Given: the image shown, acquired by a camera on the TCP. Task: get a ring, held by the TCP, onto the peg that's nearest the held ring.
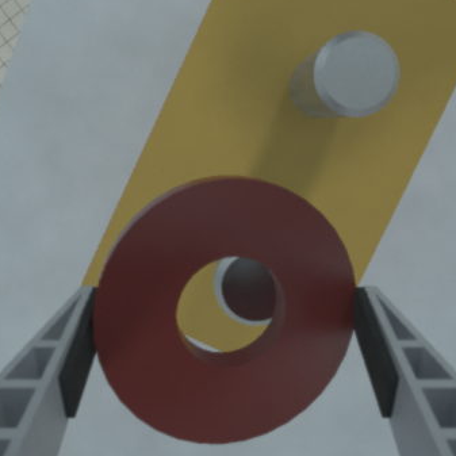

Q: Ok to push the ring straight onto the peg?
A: No. Tilt the ring's back end 11.8° to the left, pivoting on its leading end. Move the ring 8 mm to the right and 3 mm further from the camera. Then slide it straight on.
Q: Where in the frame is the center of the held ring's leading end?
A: [226, 300]
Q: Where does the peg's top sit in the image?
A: [256, 287]
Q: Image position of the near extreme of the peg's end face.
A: [253, 252]
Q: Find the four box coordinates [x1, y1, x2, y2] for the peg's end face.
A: [221, 252, 291, 321]
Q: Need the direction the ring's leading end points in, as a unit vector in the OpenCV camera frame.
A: [-0.20, -0.04, 0.98]
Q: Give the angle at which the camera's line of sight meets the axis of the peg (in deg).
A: 20.2°
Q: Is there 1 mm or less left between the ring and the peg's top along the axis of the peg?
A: no
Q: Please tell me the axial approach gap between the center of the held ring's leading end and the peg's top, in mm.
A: 15 mm
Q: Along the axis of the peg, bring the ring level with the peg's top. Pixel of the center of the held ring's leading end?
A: [226, 278]
